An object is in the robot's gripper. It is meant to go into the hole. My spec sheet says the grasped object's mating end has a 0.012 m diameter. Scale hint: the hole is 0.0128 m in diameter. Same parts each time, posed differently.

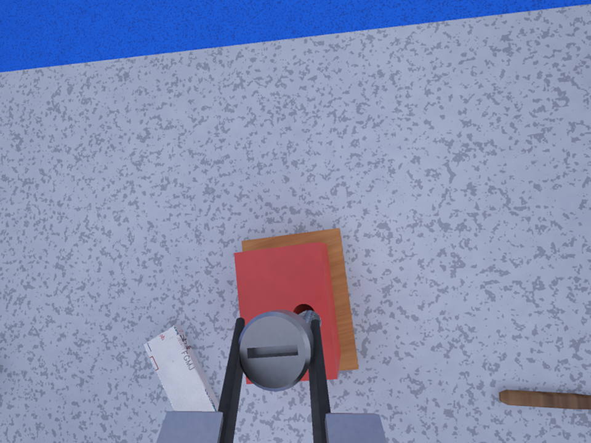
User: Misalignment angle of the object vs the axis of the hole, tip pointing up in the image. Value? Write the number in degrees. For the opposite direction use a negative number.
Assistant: -4

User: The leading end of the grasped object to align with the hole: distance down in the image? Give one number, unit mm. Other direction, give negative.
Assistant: -0.3

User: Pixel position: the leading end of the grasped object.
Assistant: (309, 322)

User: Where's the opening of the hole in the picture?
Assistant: (304, 315)

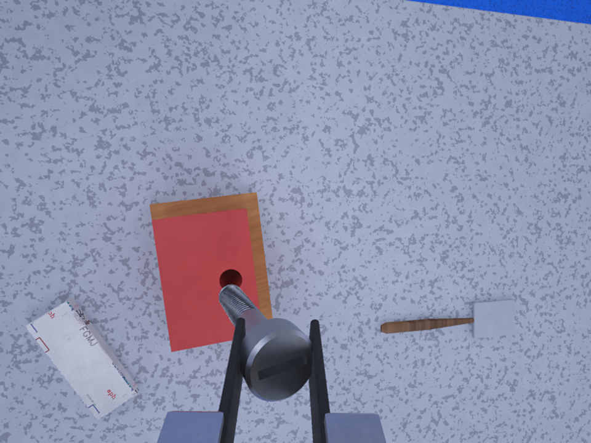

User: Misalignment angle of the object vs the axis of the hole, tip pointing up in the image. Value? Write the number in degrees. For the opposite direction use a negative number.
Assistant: +4

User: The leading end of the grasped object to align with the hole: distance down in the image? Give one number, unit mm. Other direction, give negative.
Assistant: -2.3

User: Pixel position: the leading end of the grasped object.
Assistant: (230, 295)

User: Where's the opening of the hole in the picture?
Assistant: (230, 280)

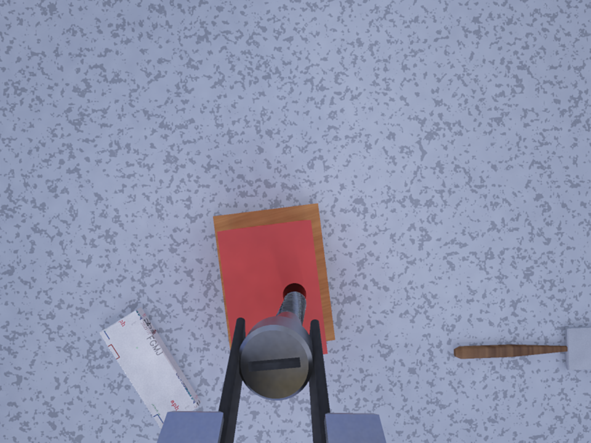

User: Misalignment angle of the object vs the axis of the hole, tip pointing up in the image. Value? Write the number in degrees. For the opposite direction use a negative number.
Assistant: 0

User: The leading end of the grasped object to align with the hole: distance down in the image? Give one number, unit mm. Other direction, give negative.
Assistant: -1.5

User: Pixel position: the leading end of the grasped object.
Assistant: (295, 302)

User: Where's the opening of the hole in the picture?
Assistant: (294, 294)

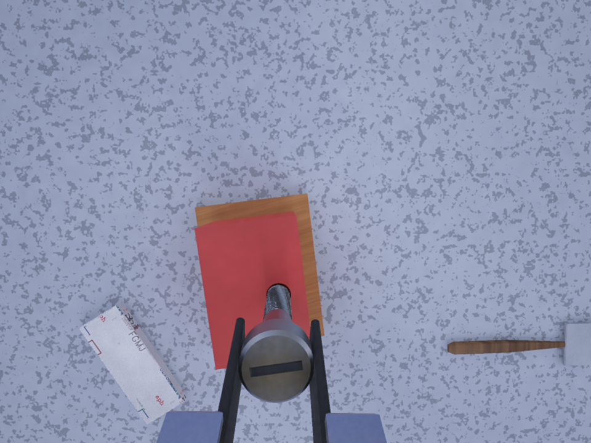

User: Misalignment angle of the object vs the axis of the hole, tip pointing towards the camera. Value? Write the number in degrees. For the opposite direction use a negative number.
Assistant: 0

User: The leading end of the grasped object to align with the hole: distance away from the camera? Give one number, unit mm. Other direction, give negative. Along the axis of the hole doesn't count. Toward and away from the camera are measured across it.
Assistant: -0.2

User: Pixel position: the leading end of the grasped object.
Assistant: (278, 296)

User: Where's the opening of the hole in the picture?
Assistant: (278, 295)

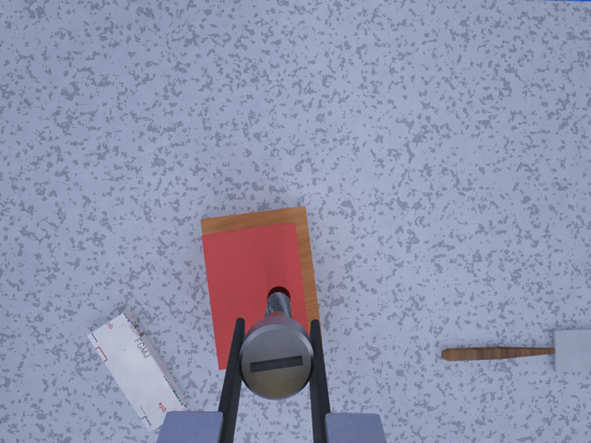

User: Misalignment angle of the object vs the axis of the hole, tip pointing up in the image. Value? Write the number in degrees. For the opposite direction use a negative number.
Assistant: 0

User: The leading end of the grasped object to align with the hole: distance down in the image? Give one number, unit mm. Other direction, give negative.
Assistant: 0.0

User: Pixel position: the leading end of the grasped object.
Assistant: (278, 303)

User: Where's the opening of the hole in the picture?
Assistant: (278, 297)
